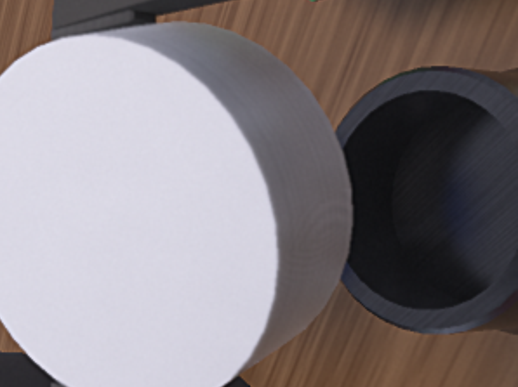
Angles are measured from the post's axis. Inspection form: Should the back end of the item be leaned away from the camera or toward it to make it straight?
The back end should be leaned 17° away from the camera.
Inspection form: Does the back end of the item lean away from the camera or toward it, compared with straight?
The back end leans 17° toward the camera.
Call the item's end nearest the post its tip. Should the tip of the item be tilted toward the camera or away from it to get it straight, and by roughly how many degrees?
Toward the camera, 17°
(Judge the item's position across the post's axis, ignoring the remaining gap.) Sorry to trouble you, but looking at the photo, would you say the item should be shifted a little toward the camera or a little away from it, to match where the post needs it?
toward
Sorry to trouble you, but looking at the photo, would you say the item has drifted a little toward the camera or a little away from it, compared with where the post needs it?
away
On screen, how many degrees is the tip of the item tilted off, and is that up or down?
13°, up
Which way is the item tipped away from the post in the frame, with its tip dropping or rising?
rising
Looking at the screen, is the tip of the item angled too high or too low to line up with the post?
Too high
